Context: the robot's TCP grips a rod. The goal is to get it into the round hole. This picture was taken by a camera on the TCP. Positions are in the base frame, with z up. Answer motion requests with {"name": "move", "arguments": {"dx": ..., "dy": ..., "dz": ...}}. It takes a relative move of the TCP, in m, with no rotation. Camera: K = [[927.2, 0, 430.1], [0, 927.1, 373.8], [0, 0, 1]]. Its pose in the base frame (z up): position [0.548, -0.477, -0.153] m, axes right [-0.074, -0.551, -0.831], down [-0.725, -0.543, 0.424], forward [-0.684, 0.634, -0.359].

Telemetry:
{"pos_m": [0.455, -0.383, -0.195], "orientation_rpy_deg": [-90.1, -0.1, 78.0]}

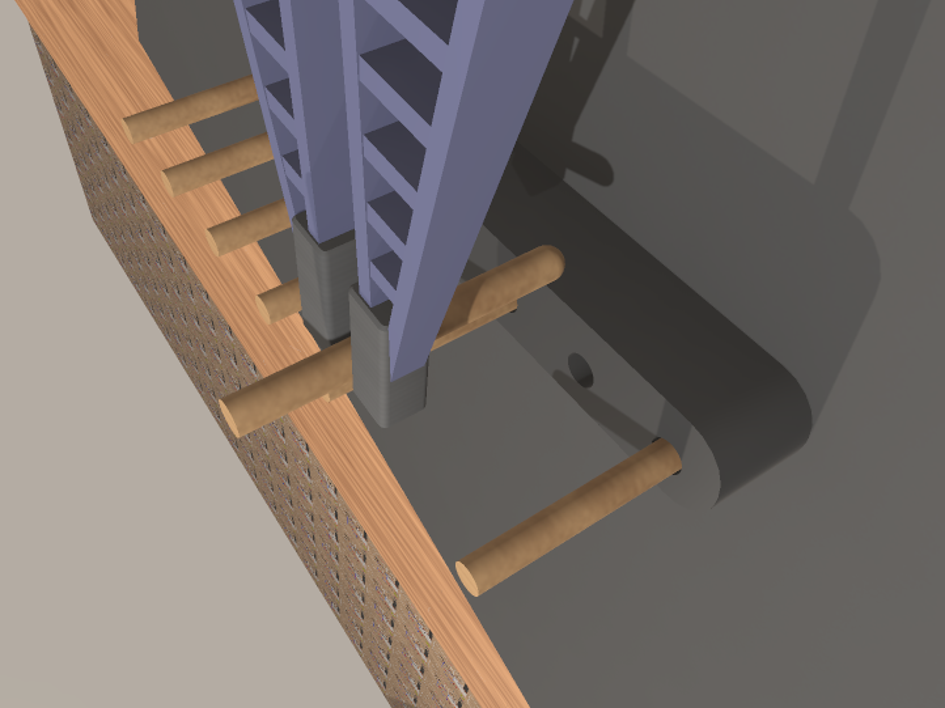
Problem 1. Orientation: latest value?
[-90.1, -0.1, 78.0]
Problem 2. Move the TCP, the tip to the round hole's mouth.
{"name": "move", "arguments": {"dx": -0.025, "dy": -0.003, "dz": -0.003}}
